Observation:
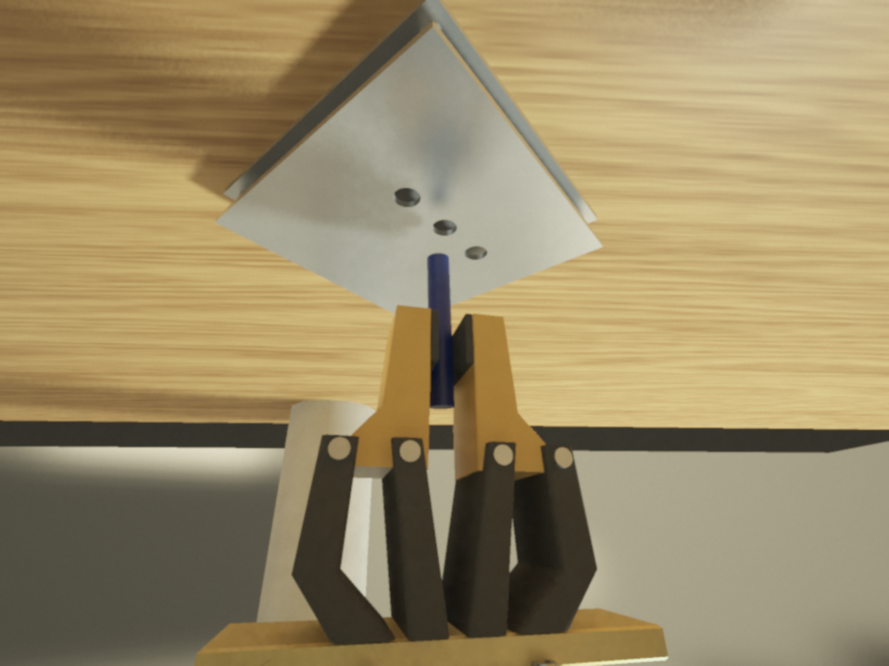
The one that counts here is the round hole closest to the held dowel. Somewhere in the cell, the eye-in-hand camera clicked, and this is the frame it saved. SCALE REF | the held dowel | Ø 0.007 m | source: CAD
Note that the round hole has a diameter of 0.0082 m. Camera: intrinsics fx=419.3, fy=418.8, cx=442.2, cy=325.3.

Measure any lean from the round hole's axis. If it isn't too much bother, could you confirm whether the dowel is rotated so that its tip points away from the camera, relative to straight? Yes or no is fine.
No
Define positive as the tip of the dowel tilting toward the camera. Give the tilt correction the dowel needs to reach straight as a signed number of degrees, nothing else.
-6.1
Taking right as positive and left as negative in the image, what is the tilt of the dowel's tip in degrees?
-1.6°
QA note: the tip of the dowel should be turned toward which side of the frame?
Right
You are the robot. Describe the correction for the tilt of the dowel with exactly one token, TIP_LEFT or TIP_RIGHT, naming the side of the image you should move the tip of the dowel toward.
TIP_RIGHT
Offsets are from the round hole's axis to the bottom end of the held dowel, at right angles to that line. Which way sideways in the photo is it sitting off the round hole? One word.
left
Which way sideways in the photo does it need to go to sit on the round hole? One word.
right
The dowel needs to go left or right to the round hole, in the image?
Right
